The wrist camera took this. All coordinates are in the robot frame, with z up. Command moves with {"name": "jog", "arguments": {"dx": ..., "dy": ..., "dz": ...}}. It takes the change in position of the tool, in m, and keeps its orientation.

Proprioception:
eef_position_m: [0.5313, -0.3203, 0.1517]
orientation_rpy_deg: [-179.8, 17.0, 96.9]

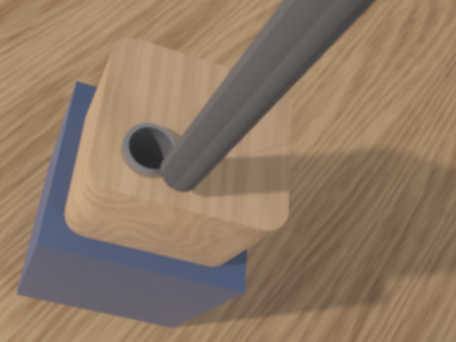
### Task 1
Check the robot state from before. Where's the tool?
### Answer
[0.5313, -0.3203, 0.1517]
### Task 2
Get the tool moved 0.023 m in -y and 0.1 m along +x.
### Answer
{"name": "jog", "arguments": {"dx": 0.1000, "dy": -0.0230, "dz": 0.0000}}
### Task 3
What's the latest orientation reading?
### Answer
[-179.8, 17.0, 96.9]
